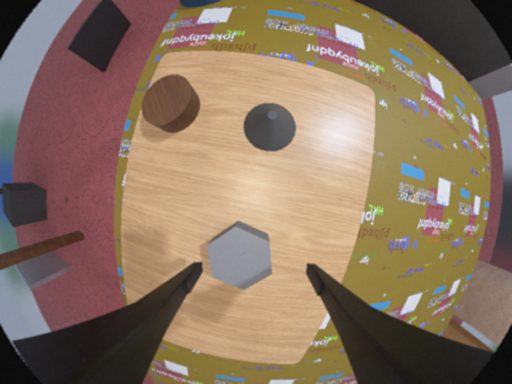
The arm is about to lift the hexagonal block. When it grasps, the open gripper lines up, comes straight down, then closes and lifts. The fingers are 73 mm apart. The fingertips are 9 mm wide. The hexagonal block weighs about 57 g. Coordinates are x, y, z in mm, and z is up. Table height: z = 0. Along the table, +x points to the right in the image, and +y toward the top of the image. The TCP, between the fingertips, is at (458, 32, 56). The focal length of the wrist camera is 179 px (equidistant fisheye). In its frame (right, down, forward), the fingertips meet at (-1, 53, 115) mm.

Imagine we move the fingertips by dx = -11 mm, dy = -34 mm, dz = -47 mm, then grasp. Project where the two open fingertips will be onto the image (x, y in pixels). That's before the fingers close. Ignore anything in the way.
(208, 275) and (280, 277)

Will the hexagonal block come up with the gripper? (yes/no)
no
